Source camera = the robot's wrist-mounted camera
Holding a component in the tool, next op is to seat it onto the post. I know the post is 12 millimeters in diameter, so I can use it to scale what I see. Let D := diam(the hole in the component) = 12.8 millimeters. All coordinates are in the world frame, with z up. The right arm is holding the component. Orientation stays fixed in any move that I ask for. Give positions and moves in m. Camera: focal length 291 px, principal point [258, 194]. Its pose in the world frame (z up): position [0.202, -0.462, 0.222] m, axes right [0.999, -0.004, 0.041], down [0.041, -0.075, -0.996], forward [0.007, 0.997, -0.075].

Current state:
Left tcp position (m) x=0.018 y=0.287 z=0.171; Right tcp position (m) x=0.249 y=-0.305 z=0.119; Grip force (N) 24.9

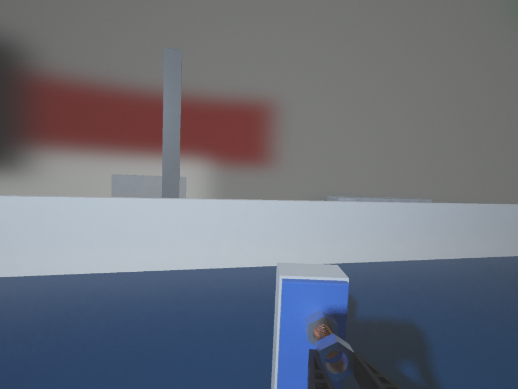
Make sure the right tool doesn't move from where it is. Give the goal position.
x=0.249 y=-0.305 z=0.119
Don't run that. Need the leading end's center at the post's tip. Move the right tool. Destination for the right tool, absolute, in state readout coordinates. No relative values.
x=0.248 y=-0.303 z=0.119
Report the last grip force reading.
24.9 N
